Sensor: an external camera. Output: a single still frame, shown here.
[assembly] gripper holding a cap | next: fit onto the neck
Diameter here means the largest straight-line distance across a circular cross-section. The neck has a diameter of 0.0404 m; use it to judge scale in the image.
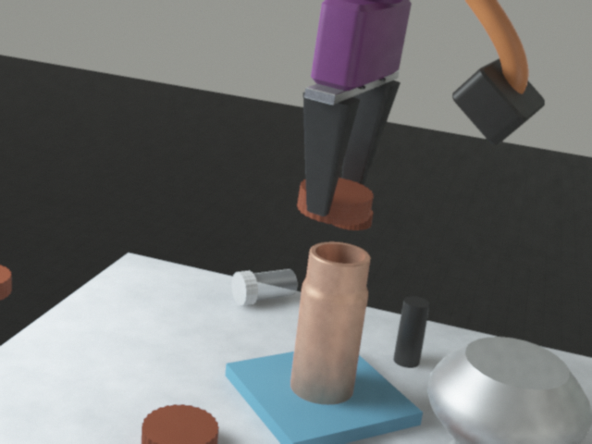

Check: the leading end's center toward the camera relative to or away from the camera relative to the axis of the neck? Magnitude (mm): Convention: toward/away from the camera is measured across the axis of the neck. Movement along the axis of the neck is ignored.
away, 2 mm
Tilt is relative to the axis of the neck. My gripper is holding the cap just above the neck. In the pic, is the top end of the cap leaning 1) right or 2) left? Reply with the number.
1
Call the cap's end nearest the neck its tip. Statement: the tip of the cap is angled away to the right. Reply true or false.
false
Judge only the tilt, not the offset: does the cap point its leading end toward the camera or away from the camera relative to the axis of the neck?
away
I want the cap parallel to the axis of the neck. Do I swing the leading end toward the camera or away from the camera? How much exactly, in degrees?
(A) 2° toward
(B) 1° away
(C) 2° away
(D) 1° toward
A
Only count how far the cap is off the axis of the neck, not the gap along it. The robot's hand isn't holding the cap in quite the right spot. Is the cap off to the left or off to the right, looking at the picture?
It's off to the left.
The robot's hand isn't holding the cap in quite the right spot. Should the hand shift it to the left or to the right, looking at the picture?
It should shift it to the right.
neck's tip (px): (340, 253)
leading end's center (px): (333, 210)
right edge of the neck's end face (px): (369, 257)
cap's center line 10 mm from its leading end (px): (335, 196)
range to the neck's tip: 56.0 cm
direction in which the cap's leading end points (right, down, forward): [-0.14, 0.91, 0.38]
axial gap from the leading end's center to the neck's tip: 28 mm
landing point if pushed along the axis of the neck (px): (328, 250)
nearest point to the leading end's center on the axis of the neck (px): (345, 213)
